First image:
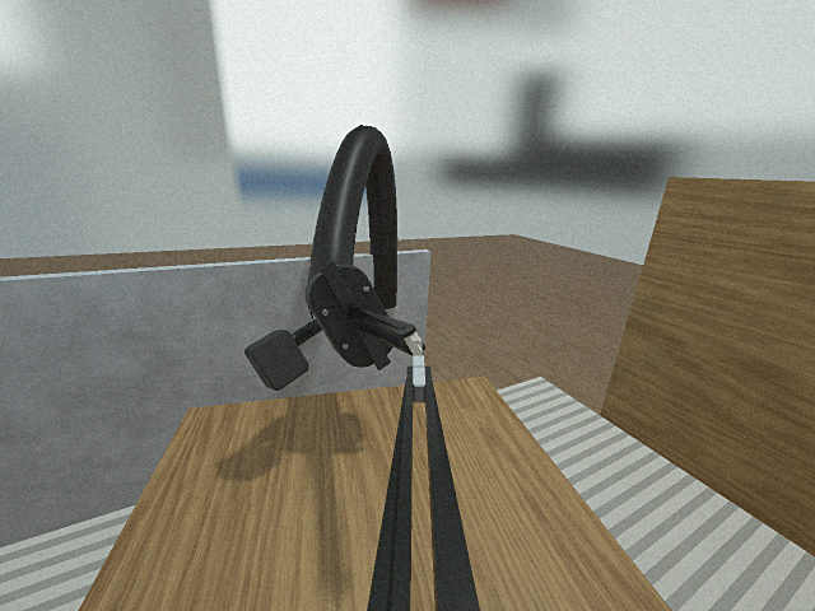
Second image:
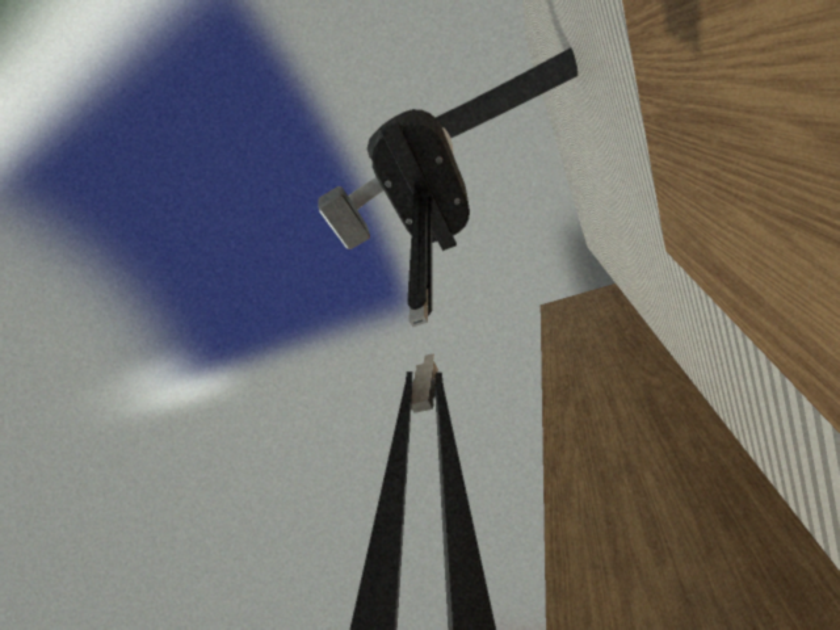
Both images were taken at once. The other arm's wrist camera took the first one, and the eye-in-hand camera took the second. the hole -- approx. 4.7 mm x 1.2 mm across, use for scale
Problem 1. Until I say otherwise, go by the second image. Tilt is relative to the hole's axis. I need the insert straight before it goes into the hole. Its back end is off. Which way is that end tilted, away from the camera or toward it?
Toward the camera.
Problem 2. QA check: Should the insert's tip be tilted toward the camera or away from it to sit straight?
The tip should be tilted 13° toward the camera.
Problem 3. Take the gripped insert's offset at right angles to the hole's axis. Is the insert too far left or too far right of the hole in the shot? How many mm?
Right, 5 mm
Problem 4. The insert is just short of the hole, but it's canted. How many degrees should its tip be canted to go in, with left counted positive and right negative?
+6°
